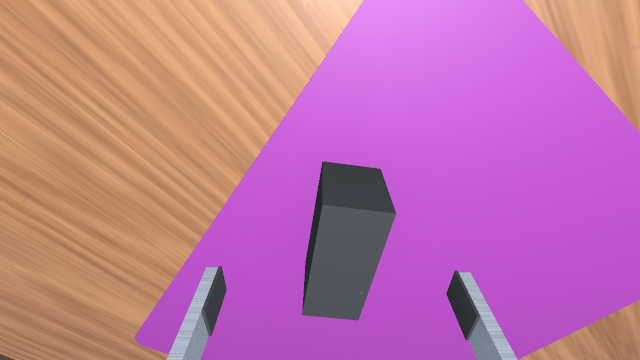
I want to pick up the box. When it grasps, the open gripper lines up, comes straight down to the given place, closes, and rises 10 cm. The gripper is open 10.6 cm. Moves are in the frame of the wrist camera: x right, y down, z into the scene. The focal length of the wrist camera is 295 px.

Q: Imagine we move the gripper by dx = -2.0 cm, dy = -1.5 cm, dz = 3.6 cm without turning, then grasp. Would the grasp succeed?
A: Yes.

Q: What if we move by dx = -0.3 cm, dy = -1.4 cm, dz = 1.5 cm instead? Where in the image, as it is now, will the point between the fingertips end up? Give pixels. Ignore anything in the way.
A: [329, 242]

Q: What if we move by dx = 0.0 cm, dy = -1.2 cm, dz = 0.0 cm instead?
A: [337, 255]

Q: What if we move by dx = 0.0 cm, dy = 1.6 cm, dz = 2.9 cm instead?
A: [333, 290]
